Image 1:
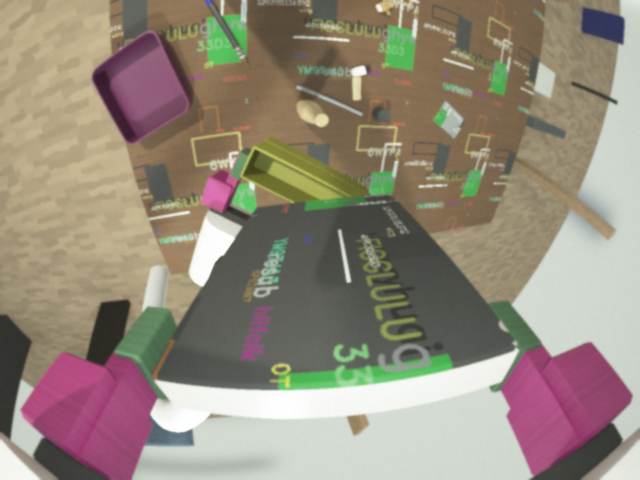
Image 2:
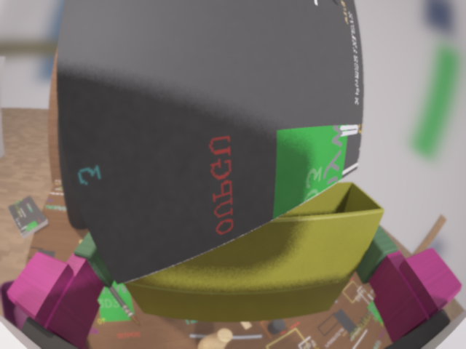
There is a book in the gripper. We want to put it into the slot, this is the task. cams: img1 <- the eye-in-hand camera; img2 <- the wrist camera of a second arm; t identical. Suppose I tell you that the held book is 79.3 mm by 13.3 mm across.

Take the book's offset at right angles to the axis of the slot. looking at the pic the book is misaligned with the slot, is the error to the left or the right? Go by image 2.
to the right
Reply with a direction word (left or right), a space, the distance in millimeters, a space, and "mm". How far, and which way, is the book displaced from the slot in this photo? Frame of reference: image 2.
right 10.7 mm
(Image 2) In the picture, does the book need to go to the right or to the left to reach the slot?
It needs to go to the left.
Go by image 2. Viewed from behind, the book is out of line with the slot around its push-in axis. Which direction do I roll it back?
Clockwise
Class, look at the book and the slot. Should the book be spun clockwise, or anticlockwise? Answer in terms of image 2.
clockwise
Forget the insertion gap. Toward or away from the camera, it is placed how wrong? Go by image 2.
Too much toward the camera
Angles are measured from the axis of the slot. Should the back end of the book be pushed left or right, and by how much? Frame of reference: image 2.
Right, 2.2°
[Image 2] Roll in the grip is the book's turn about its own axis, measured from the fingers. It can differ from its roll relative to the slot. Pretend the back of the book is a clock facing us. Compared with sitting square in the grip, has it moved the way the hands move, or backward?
It has moved backward, 5.5°.
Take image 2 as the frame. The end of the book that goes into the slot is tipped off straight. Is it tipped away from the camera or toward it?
toward
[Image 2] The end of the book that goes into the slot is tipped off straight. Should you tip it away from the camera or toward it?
away
